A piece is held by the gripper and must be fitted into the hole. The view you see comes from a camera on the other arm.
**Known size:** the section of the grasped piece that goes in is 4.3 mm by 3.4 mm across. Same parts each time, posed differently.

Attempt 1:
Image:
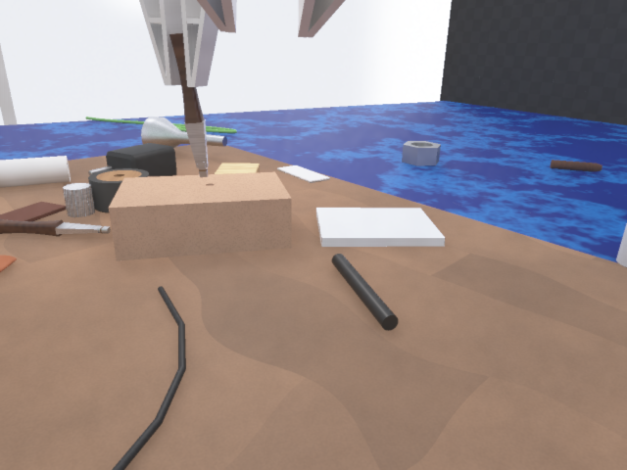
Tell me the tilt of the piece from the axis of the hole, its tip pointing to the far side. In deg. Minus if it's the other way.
+2
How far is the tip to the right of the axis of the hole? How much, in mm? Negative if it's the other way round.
-3
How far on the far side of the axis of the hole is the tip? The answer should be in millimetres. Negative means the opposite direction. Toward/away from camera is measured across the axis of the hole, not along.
-26
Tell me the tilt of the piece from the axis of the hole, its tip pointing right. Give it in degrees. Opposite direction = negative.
+5

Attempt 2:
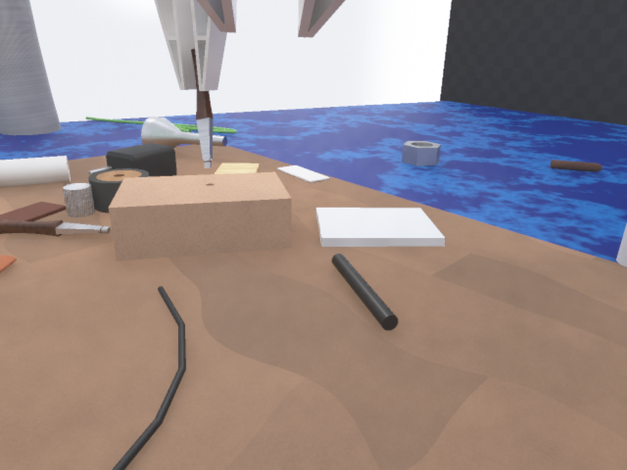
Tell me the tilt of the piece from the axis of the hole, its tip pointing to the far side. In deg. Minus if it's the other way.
-20
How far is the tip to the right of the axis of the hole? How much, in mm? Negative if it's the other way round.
0
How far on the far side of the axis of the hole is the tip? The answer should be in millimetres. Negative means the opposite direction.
+7
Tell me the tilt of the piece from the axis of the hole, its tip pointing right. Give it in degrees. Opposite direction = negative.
0

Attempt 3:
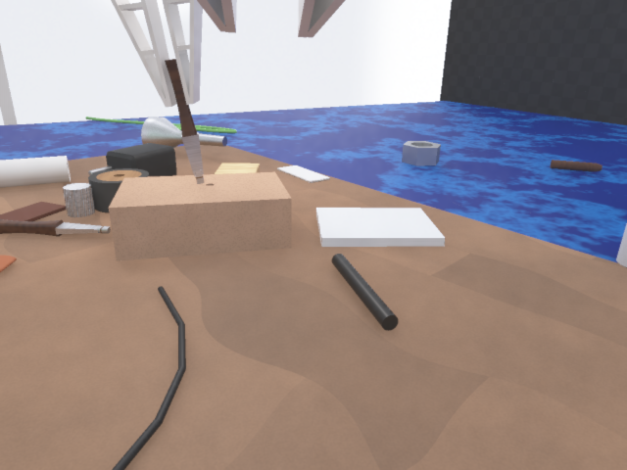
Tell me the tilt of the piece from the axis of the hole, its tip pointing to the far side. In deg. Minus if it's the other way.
0
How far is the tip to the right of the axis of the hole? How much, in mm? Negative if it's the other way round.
-5
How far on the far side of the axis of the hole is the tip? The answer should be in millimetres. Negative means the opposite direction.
+3
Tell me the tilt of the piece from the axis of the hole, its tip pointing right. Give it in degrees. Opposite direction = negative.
+8

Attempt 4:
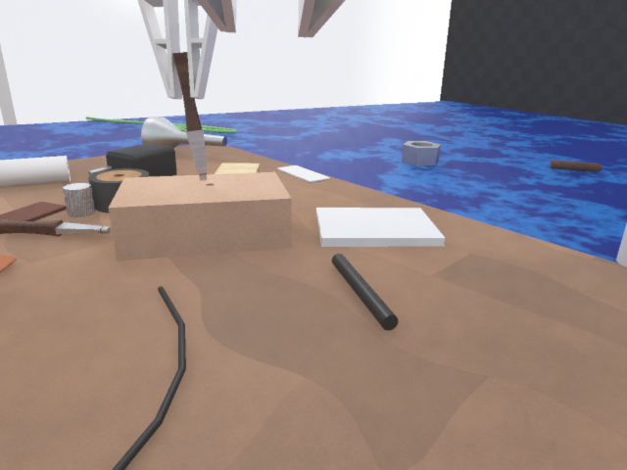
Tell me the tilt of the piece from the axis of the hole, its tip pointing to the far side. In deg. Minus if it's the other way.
-3
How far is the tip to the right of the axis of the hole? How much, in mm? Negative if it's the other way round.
-3
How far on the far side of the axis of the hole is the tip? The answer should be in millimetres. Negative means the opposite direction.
-2
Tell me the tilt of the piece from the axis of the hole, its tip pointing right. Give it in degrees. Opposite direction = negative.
+6

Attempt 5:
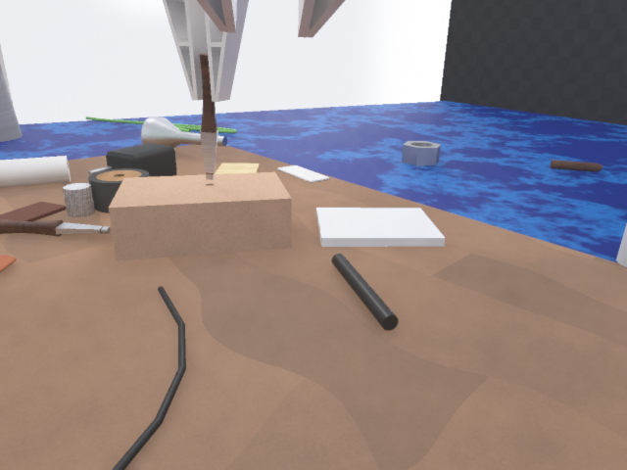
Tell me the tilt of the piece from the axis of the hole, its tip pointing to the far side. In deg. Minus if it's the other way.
+5
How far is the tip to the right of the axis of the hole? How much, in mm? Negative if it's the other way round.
0
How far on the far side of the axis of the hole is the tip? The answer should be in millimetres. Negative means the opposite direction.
+3
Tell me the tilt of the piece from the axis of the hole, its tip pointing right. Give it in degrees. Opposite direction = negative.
-3

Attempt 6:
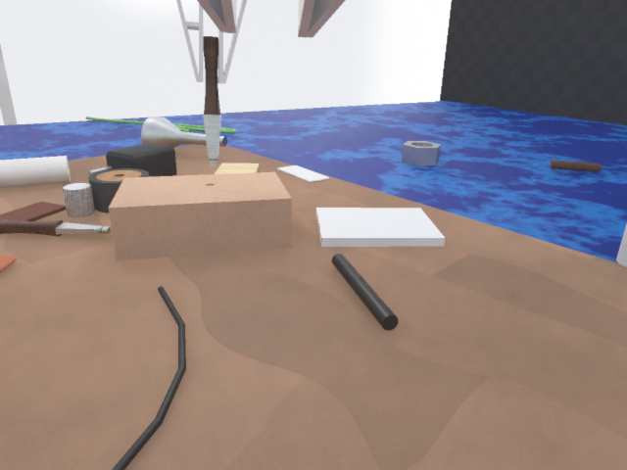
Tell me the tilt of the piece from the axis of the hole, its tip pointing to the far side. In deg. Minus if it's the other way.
-7
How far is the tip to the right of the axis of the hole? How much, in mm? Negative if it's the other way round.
+3
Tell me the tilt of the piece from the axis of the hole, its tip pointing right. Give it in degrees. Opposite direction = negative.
-2

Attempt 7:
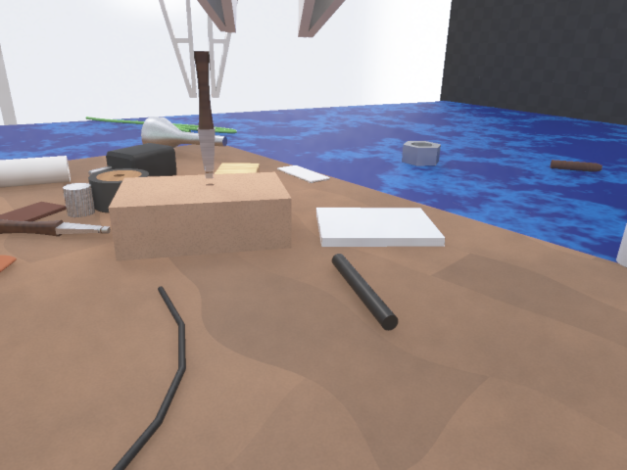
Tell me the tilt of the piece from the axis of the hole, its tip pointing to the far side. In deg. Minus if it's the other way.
0
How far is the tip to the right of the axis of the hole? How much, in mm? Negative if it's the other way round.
0
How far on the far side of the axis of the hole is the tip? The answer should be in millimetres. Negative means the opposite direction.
0
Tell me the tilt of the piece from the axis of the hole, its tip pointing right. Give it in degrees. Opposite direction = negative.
0

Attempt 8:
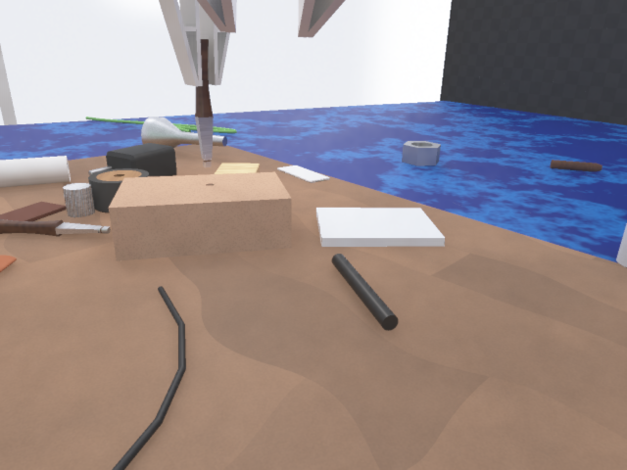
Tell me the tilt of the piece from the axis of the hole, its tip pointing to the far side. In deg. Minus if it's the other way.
-2
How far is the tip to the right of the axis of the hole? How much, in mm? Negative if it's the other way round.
-1
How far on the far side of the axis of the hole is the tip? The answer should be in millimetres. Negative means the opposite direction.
+4
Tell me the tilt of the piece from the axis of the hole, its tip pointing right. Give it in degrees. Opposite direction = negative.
0
